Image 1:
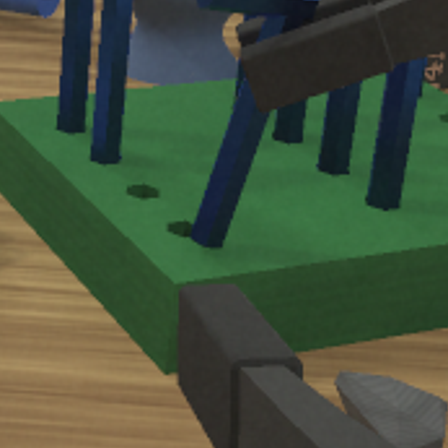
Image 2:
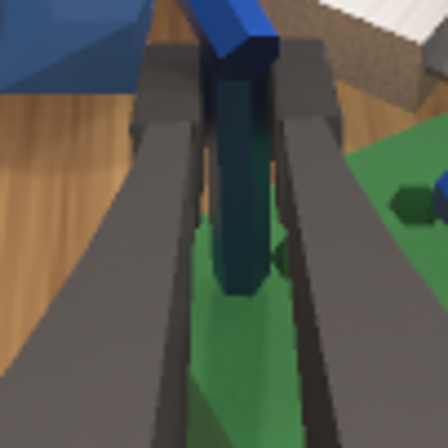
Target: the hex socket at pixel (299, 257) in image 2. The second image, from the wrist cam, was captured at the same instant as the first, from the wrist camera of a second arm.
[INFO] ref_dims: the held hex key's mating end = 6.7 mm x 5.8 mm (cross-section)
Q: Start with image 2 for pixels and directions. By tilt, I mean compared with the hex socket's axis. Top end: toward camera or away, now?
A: toward
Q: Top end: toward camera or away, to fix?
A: away
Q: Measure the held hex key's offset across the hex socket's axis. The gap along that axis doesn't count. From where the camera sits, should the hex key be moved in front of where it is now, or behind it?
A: behind
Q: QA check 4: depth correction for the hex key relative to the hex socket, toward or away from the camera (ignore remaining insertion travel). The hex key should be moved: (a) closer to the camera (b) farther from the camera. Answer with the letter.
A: b
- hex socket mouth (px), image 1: [184, 229]
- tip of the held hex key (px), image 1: [205, 240]
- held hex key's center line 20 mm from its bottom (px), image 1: [241, 139]
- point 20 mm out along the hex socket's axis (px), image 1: [195, 125]
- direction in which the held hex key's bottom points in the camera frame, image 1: [-0.23, 0.88, 0.42]
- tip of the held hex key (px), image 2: [240, 274]
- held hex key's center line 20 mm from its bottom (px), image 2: [238, 182]
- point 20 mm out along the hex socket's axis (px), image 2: [303, 136]
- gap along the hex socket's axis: 1.4 mm
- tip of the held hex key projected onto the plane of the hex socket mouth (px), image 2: [240, 282]
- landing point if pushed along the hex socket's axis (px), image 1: [205, 247]
